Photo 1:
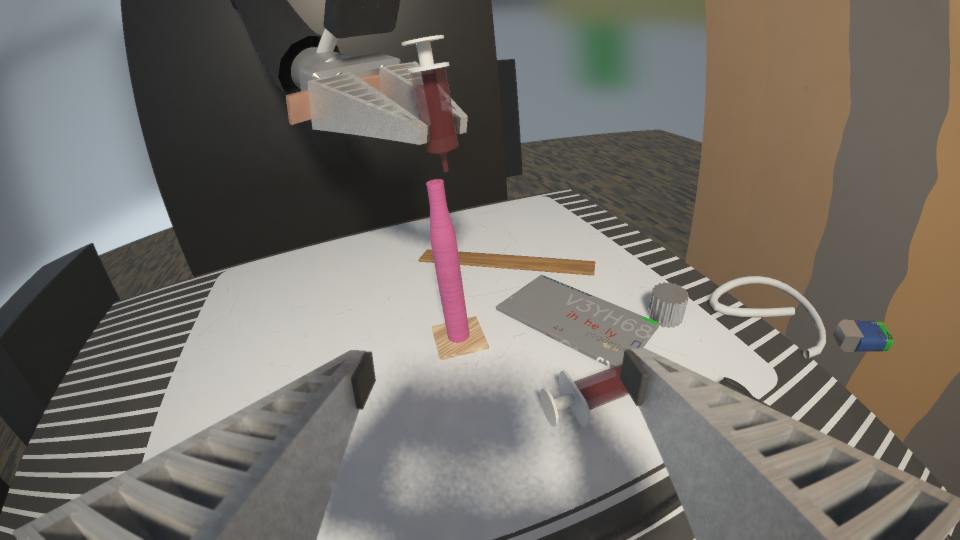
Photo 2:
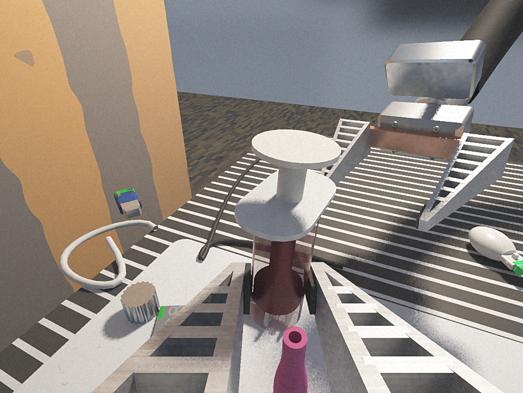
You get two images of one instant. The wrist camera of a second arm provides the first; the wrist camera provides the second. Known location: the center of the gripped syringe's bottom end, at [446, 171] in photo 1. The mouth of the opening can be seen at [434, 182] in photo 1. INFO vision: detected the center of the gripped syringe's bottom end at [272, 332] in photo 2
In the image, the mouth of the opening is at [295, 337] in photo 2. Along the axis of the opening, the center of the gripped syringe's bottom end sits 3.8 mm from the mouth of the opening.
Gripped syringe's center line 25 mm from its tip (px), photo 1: [438, 128]
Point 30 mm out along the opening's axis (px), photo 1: [427, 129]
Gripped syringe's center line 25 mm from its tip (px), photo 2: [277, 286]
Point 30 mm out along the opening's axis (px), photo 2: [300, 282]
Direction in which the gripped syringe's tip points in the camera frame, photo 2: [-0.06, 0.85, 0.52]
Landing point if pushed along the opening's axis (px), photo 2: [271, 338]
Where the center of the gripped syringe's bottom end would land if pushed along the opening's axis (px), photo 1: [447, 177]
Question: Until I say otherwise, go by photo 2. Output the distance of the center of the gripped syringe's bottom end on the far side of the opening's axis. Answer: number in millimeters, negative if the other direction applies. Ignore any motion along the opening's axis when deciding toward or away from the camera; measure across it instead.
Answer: -1.6
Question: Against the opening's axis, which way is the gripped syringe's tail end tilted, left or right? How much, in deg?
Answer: 3 degrees right
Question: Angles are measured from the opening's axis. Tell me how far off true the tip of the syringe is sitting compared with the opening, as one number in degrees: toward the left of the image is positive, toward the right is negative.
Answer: 3°
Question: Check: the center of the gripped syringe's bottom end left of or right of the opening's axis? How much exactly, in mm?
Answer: 8.9 mm left
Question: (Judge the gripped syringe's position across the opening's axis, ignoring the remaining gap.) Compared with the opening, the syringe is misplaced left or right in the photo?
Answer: Left
